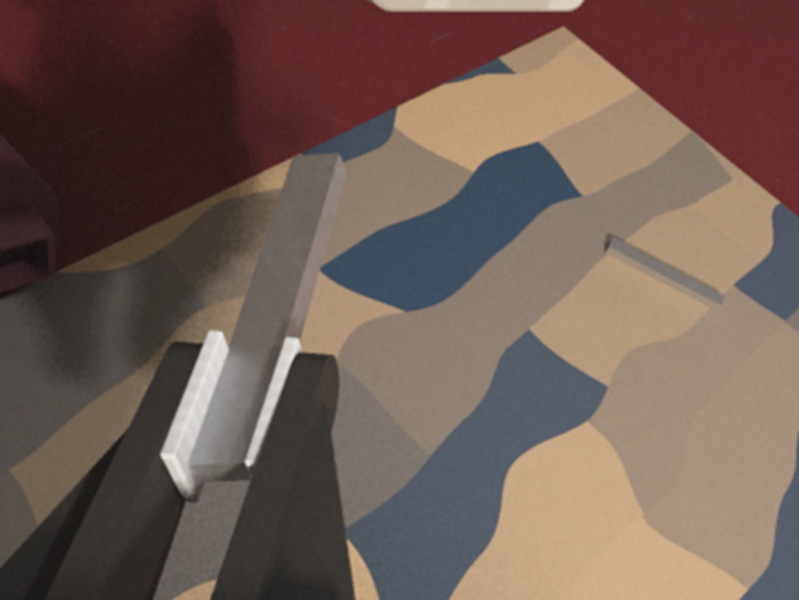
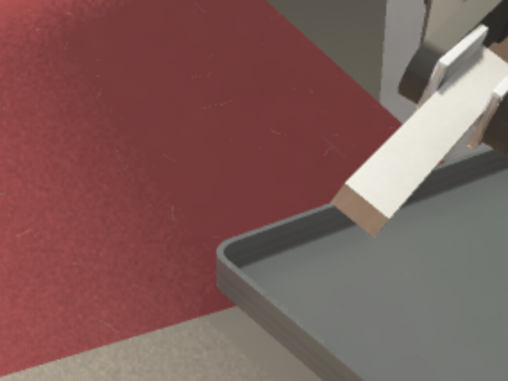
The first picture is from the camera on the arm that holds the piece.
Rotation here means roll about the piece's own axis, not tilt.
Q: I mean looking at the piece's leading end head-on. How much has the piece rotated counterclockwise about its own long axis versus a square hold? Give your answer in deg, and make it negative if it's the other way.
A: -10
